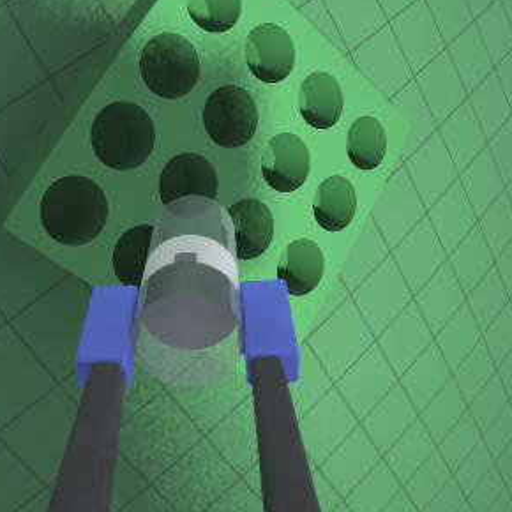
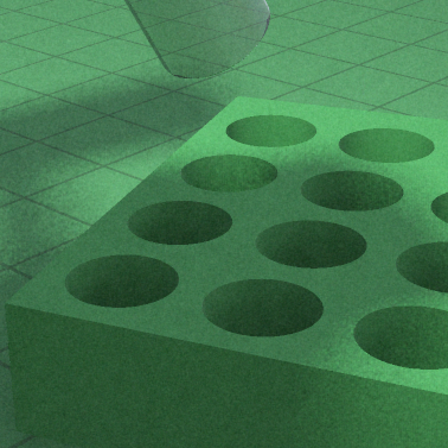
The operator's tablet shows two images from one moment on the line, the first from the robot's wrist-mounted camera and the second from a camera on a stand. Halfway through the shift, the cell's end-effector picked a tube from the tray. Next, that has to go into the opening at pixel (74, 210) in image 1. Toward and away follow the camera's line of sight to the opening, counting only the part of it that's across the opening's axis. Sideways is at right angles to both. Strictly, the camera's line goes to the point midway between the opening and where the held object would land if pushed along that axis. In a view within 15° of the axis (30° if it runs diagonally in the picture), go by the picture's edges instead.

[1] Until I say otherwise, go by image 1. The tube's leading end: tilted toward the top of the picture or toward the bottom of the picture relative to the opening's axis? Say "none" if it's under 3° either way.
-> Up

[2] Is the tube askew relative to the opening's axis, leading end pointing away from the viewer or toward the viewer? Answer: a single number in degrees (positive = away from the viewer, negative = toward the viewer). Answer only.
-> +23

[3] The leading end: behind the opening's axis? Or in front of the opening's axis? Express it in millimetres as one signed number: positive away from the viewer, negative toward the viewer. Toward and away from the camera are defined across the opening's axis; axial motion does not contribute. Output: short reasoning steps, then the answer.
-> Image 1: leading end at [194, 231], opening at [74, 210]
Image 2: leading end at [216, 38], opening at [121, 280]
Let g be the gap along the axis, d the offset away from image 1's camera, and s the offset downward in image 1
s ≈ -4.5 mm
In image 1 it looks 31.5 mm out along the axis: 0.3 g + 0.95 d + 0.03 s = 31.5
In image 2 it looks 42.8 mm out along the axis: 0.89 g - 0.08 d - 0.45 s = 42.8
Solving: g = 47.5 mm, d = 18.3 mm
So: +18.3
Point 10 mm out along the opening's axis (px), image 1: [83, 214]
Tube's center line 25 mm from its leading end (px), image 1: [191, 273]
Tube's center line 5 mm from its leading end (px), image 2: [205, 18]
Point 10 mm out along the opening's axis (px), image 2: [120, 234]
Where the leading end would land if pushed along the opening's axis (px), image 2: [214, 273]
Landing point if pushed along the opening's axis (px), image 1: [128, 213]

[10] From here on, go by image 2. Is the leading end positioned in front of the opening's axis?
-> No

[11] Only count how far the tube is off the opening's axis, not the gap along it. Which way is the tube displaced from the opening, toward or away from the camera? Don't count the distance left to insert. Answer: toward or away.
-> away
